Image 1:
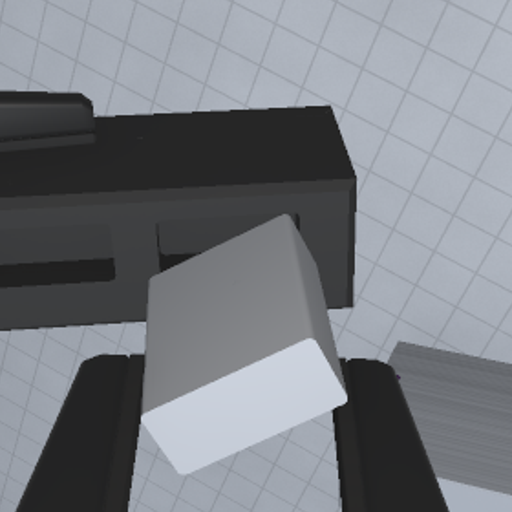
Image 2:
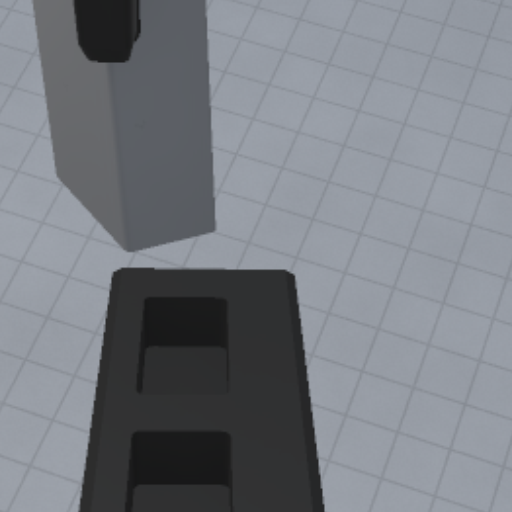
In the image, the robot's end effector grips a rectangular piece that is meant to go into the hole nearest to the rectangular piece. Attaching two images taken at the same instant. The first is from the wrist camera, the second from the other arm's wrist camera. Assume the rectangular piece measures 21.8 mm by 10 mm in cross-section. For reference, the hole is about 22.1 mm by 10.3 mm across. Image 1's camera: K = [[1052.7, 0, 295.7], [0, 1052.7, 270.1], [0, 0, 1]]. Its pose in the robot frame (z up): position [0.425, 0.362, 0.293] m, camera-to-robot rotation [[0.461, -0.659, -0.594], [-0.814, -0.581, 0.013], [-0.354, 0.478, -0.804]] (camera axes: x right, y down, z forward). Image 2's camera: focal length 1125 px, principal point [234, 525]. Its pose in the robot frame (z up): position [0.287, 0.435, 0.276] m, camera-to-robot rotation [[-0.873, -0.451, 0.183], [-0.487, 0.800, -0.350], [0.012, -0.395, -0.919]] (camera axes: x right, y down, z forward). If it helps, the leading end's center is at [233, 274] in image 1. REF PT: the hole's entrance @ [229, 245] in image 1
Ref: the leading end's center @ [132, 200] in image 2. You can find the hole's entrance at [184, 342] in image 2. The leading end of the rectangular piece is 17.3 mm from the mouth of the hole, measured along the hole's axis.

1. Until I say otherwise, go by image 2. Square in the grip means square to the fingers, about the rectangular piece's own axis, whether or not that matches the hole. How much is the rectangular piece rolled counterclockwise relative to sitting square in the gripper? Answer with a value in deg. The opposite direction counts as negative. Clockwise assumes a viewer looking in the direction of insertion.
+28.2

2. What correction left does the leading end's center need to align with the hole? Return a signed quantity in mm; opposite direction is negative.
-5

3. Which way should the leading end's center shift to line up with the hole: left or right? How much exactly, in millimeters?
right, 5 mm

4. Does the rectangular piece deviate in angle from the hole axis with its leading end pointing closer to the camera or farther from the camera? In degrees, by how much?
farther, 0.8°

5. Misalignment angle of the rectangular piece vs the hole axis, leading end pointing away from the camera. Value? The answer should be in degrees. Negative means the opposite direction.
+0.8

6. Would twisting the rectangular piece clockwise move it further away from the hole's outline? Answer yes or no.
No

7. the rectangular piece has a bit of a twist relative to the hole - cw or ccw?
ccw

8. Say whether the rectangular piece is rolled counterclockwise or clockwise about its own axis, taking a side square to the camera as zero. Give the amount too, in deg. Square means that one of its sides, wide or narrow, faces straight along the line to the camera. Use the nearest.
counterclockwise, 19.9°
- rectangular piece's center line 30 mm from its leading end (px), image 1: [244, 400]
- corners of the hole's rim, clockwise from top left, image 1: [155, 220], [299, 212], [299, 269], [160, 278]
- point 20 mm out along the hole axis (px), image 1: [237, 317]
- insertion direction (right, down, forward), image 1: [-0.11, -0.52, 0.85]
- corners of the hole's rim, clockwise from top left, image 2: [144, 296], [227, 297], [230, 395], [135, 394]
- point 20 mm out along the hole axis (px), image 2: [183, 176]
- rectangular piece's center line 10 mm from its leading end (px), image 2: [123, 106]
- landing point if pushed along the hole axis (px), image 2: [137, 343]
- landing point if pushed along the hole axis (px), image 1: [226, 214]

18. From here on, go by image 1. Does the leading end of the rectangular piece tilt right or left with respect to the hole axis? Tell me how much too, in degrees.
right, 0.8°
